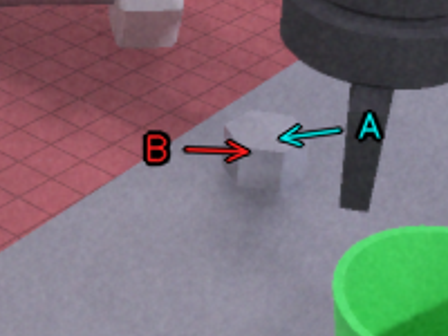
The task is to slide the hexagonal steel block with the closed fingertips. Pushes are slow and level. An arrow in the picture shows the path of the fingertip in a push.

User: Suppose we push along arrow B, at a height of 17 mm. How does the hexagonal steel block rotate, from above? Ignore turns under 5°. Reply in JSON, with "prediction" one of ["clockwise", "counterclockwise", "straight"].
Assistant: {"prediction": "counterclockwise"}
